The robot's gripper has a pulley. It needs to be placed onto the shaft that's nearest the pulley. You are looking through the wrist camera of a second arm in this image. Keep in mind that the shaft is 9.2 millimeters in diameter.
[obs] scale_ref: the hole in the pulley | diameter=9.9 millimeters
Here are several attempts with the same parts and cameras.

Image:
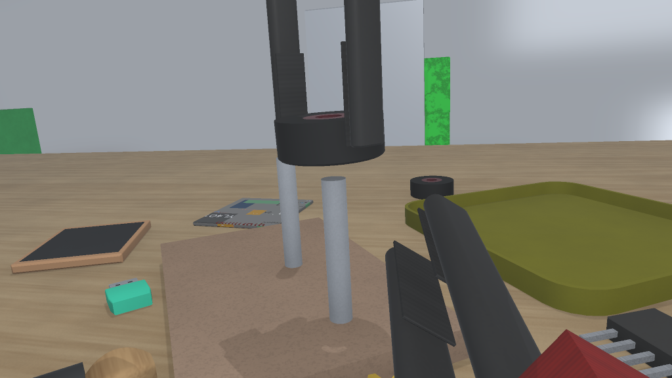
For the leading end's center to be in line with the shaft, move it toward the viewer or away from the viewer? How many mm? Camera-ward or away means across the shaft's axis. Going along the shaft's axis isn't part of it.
0.1 mm away
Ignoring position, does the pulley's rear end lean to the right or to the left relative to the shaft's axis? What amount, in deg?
1.0° left
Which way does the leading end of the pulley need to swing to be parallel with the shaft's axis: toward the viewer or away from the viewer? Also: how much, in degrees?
1.9° toward

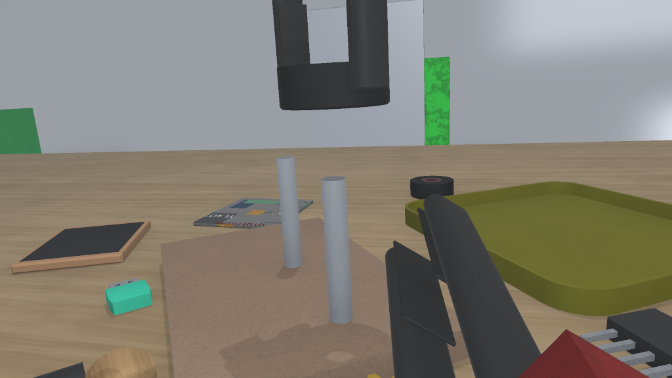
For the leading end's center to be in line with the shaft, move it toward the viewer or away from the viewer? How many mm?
0.3 mm away
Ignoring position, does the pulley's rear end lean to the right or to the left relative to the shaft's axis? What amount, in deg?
0.0°
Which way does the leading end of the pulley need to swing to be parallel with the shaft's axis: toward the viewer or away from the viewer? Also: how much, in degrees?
0.0°

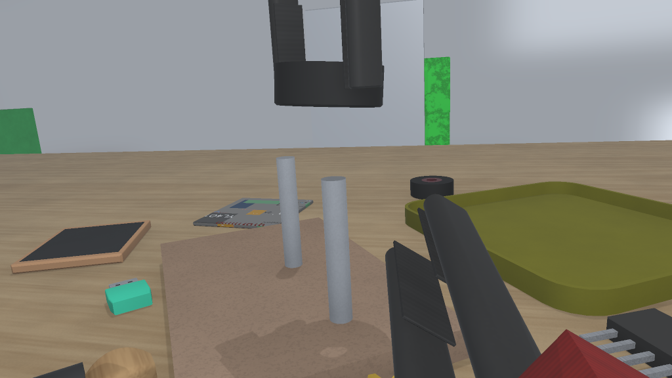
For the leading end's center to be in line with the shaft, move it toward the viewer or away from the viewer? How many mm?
2.5 mm toward
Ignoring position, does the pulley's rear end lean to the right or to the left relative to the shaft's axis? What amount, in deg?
4.2° right
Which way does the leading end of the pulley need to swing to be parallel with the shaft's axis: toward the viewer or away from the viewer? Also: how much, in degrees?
1.3° away

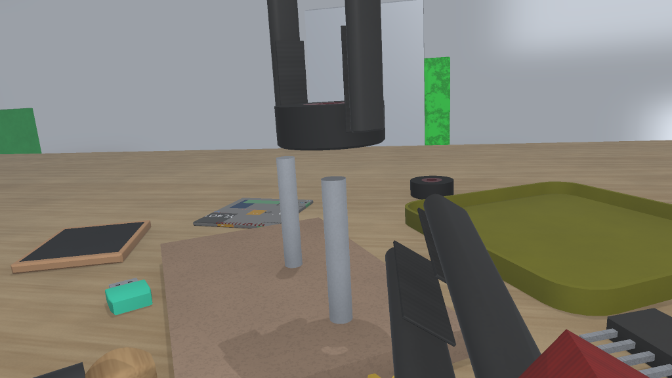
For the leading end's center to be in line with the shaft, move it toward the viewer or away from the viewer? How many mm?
0.0 mm
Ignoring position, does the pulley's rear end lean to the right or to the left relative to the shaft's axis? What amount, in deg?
0.0°
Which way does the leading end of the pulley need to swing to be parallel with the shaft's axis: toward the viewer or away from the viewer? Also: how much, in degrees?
0.0°

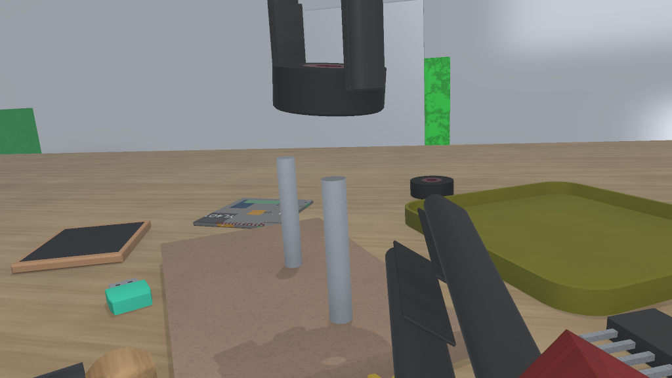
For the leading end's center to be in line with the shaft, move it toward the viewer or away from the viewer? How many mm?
1.8 mm away
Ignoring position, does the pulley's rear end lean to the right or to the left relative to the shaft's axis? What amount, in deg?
4.4° right
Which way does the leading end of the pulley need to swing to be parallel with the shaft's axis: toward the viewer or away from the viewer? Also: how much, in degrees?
5.9° toward

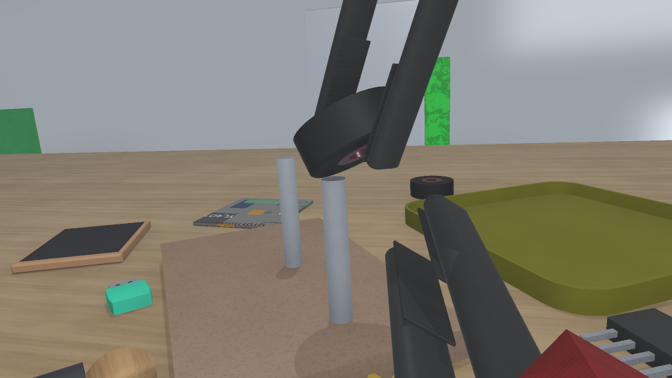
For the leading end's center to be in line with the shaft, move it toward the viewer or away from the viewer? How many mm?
7.2 mm away
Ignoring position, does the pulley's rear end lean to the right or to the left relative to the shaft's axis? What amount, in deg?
23.8° left
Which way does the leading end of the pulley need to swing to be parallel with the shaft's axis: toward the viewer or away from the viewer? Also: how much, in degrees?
21.2° away

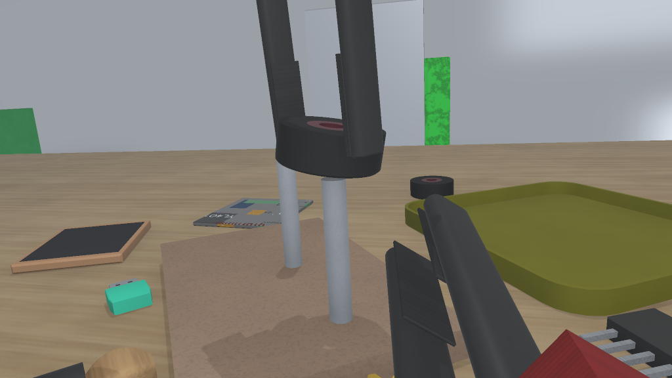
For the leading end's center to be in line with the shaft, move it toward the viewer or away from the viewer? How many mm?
1.1 mm toward
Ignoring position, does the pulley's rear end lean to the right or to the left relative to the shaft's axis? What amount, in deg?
9.7° right
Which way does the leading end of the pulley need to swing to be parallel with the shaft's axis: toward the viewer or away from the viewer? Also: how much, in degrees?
4.3° toward

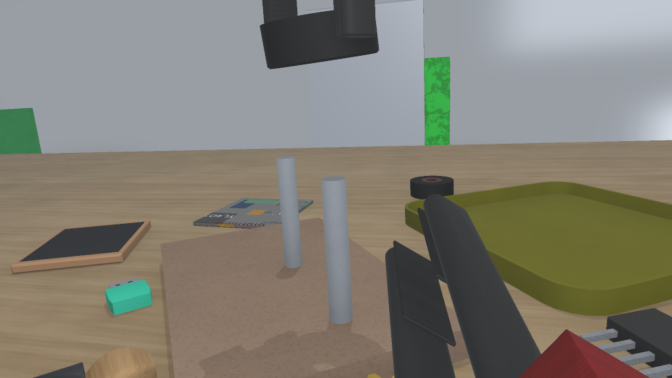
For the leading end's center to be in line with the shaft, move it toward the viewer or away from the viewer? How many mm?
0.9 mm away
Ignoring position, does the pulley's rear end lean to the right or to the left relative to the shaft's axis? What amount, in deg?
5.4° left
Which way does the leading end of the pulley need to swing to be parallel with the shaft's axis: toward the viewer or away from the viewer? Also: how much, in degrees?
3.6° toward
